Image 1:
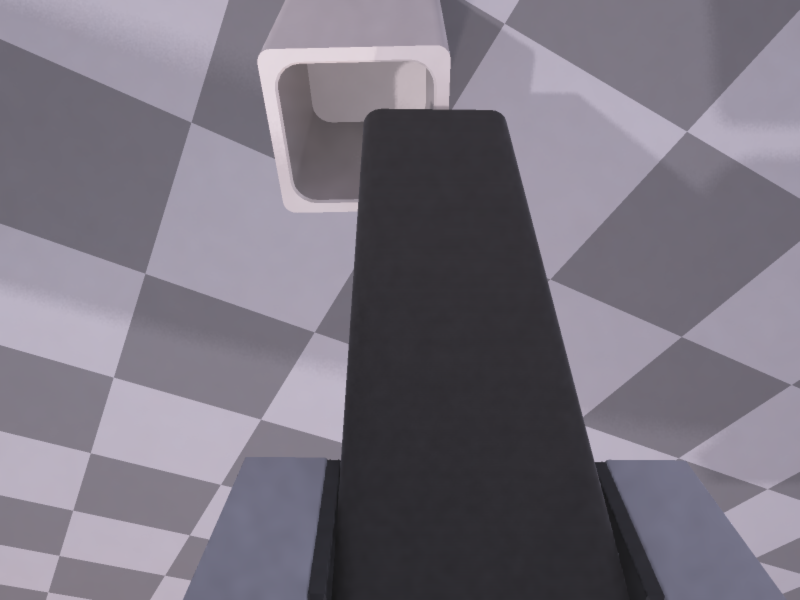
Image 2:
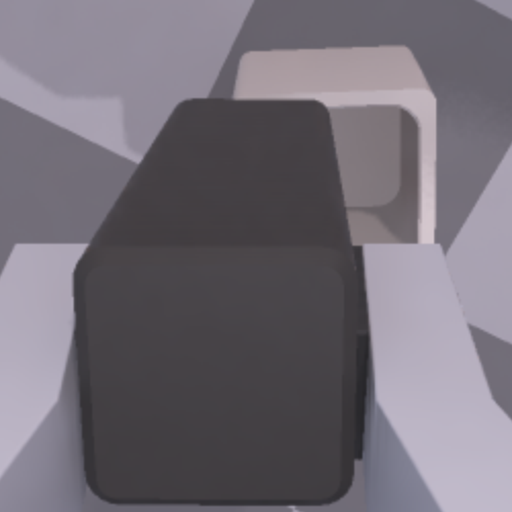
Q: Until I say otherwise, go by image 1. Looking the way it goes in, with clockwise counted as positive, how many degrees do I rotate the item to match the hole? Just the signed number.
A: -2
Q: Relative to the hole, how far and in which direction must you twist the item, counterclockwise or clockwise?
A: Twist it 2° counterclockwise.
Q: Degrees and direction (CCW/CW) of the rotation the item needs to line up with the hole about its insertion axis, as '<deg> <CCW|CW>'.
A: 2 CCW
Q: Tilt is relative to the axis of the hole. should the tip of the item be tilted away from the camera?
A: yes
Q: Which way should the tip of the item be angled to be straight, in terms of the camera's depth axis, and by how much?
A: Away from the camera, 4°
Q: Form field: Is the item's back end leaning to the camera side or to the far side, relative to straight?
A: The back end leans 4° to the far side.
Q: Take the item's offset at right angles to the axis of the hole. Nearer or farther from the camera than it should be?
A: farther
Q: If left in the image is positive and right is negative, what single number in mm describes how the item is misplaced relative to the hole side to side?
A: -13 mm
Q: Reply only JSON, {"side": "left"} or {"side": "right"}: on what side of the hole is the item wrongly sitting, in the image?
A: {"side": "right"}
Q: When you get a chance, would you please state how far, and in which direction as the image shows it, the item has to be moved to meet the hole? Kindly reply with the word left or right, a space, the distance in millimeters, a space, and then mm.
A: left 13 mm
